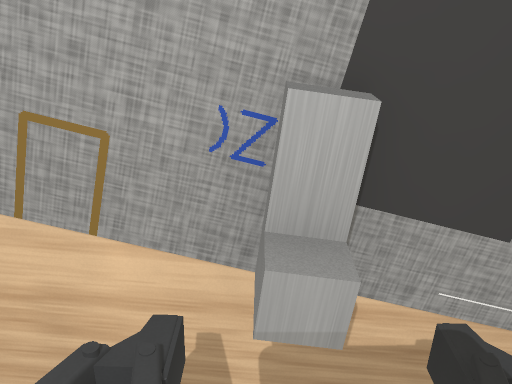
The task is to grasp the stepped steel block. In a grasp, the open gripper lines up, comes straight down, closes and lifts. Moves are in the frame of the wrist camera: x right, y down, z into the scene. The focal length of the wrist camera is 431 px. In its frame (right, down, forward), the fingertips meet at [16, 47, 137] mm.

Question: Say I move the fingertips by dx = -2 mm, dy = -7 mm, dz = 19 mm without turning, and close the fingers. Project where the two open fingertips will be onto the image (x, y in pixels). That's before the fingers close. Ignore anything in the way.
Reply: [188, 301] and [405, 308]

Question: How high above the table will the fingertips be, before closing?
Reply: 20 mm

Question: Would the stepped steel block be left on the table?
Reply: No.

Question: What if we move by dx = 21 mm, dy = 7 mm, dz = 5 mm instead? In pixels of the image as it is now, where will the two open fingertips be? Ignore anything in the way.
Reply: [251, 356] and [489, 363]

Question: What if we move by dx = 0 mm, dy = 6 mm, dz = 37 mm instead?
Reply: [199, 321] and [393, 327]

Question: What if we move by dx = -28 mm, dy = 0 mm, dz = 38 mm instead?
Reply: [130, 306] and [323, 312]

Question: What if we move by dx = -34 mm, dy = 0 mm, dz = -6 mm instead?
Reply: [67, 345] and [326, 353]

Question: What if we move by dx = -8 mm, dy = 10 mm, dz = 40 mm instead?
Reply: [181, 329] and [371, 335]

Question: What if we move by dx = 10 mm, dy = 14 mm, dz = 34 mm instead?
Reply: [224, 344] and [422, 350]
